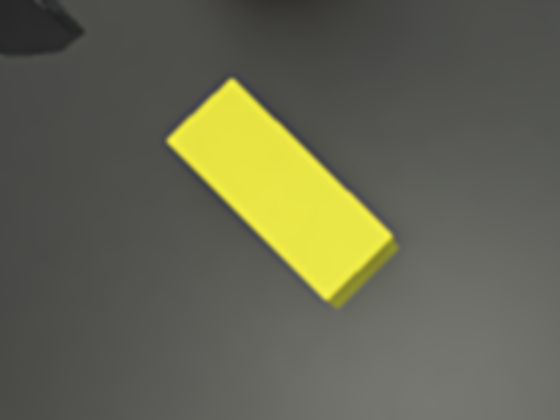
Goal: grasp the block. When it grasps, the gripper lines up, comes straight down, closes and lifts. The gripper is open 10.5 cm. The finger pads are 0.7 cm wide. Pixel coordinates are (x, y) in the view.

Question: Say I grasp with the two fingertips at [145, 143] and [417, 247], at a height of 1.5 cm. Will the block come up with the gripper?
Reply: Yes
